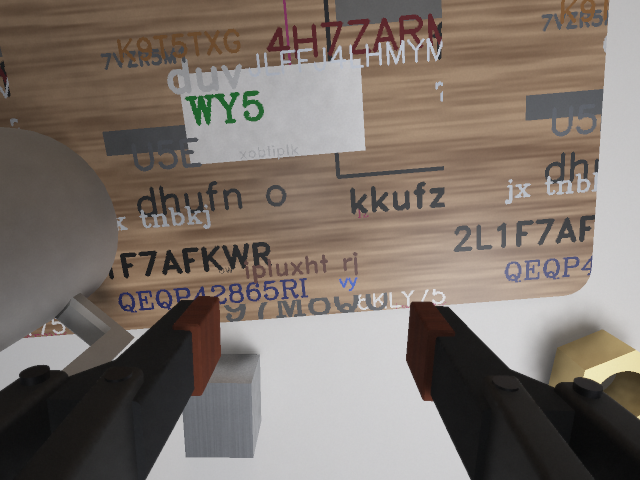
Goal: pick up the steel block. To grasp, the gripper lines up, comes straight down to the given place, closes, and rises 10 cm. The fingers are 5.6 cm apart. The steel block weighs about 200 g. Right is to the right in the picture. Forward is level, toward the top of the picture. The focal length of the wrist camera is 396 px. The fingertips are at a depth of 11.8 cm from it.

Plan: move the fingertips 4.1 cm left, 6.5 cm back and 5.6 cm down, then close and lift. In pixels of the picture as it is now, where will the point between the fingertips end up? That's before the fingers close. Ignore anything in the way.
[230, 406]

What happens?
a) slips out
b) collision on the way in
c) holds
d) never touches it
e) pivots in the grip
c
